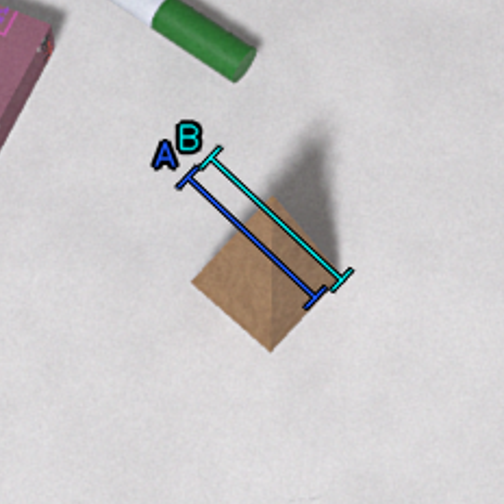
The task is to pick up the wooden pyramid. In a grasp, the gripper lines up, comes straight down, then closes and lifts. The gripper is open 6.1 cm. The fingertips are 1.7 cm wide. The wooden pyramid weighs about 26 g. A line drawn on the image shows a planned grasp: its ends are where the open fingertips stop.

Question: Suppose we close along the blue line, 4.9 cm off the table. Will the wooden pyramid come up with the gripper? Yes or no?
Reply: Yes
